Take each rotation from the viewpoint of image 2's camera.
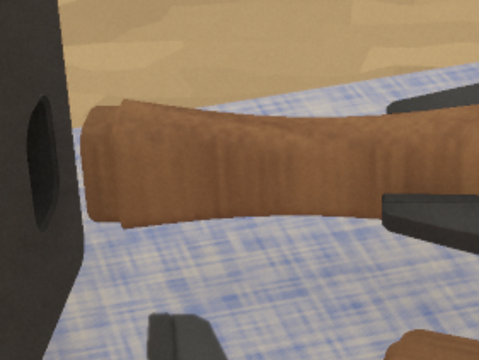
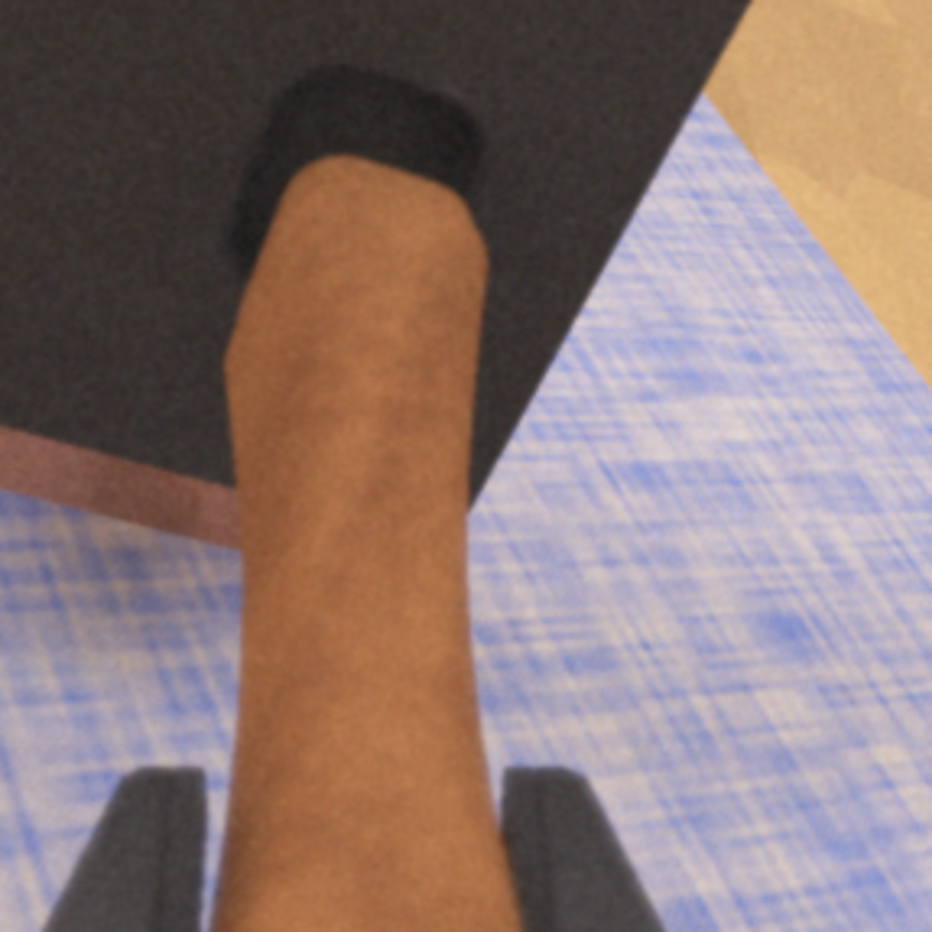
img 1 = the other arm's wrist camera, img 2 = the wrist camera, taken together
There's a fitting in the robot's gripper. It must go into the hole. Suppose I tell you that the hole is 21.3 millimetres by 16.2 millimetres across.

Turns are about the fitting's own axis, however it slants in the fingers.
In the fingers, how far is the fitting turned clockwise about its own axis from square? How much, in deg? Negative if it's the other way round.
20.1
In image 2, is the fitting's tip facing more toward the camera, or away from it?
Away
